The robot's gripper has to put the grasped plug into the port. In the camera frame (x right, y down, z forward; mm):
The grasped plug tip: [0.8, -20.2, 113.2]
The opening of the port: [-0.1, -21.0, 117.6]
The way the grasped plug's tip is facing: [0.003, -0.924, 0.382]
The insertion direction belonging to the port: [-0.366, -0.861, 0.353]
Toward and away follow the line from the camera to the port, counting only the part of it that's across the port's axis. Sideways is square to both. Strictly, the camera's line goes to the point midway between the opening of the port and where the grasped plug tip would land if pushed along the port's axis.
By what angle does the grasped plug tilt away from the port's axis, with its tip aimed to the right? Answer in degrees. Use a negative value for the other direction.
+21.0

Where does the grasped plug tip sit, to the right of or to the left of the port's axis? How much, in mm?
0.9 mm right

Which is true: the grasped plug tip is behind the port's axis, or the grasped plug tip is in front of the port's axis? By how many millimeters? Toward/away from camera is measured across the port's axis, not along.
3.7 mm in front

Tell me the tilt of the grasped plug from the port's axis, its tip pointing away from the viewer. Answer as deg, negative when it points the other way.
+5.4
